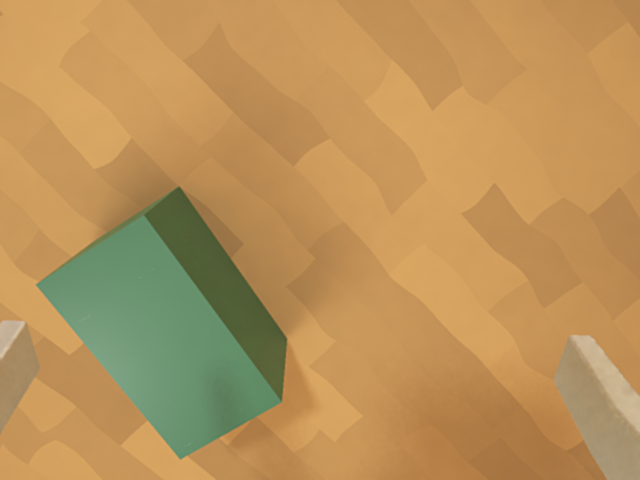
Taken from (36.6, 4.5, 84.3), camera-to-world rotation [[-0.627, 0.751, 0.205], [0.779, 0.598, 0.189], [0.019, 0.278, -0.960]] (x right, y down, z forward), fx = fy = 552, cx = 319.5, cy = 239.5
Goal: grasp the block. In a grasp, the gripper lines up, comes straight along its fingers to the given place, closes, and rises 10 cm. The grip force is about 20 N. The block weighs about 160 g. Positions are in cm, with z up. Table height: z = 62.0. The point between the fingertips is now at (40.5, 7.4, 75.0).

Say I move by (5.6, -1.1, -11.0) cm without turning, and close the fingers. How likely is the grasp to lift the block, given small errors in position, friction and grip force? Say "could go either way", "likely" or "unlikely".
likely
